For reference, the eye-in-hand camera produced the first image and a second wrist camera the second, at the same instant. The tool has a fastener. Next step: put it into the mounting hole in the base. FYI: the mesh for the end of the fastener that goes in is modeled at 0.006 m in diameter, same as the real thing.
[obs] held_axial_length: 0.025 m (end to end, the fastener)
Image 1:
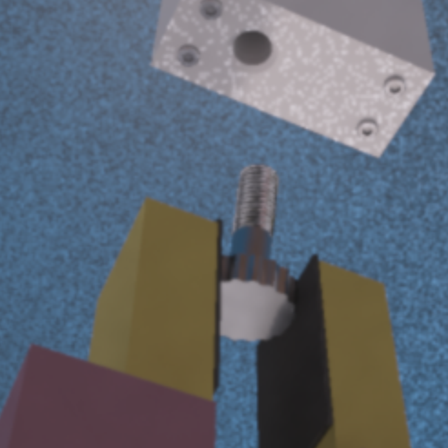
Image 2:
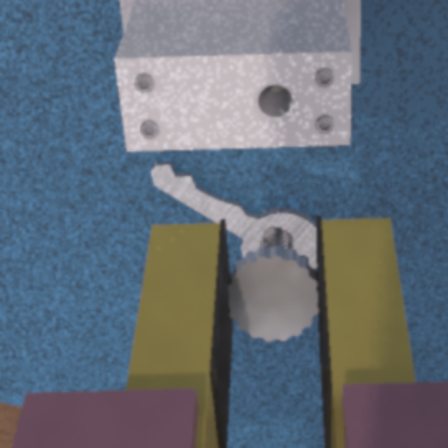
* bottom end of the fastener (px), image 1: (259, 176)
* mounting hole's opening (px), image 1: (252, 51)
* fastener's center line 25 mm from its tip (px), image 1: (243, 311)
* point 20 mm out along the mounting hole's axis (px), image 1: (249, 112)
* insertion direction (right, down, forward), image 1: [0.03, -0.70, 0.72]
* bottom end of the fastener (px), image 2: (277, 240)
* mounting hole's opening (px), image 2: (275, 103)
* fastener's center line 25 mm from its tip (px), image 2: (273, 299)
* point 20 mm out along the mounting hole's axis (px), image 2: (275, 146)
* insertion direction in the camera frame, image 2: [0.00, -0.58, 0.82]
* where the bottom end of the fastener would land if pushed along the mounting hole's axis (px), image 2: (277, 128)
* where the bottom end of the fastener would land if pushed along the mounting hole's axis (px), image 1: (264, 25)
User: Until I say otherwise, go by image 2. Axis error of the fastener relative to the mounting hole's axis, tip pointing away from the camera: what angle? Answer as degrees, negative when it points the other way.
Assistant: 11
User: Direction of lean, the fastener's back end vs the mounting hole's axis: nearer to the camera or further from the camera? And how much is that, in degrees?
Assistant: nearer, 11°
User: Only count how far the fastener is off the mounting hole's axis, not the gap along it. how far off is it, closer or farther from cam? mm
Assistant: farther, 5.7 mm
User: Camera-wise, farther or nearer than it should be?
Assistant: Farther
